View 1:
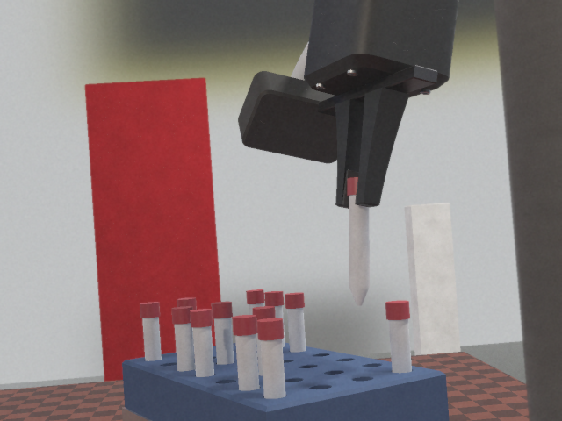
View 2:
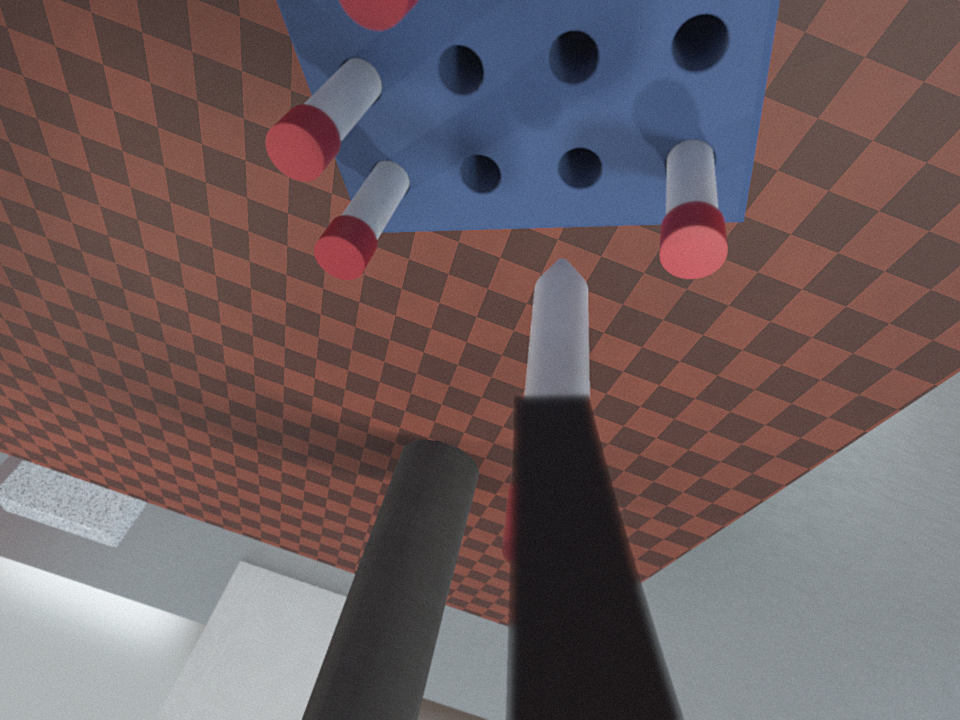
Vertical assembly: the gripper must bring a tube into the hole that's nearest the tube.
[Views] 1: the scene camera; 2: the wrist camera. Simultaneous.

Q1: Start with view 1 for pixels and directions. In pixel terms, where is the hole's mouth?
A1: (362, 378)
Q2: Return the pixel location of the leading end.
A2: (359, 305)
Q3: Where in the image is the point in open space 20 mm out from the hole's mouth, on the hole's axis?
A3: (359, 336)
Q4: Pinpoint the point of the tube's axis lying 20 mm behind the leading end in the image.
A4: (359, 263)
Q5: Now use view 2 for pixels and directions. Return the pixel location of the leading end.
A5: (562, 263)
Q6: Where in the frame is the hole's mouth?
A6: (579, 169)
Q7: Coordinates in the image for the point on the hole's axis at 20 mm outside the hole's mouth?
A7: (569, 216)
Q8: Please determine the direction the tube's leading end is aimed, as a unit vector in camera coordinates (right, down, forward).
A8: [0.13, -0.70, 0.71]
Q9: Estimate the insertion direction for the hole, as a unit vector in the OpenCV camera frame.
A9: [0.23, -0.72, 0.66]
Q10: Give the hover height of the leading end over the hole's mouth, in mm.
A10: 35
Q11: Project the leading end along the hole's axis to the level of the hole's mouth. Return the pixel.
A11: (581, 173)
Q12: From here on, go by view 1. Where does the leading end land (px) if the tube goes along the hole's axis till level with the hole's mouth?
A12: (364, 378)
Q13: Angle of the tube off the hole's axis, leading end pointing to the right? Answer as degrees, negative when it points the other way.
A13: -4
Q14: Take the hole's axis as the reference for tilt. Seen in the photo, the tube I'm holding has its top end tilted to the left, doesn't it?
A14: No
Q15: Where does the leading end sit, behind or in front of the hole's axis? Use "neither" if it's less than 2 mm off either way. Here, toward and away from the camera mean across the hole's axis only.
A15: neither
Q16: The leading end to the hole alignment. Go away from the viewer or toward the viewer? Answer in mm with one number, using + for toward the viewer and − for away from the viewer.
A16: -1
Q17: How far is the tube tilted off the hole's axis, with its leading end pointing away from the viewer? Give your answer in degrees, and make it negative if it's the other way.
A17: -5
